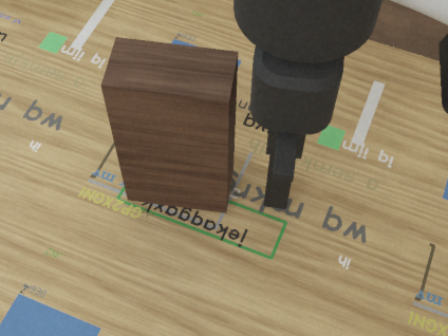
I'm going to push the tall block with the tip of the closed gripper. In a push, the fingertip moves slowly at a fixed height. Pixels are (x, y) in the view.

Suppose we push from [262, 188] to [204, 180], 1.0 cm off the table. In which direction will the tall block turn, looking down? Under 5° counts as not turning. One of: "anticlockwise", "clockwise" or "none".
none
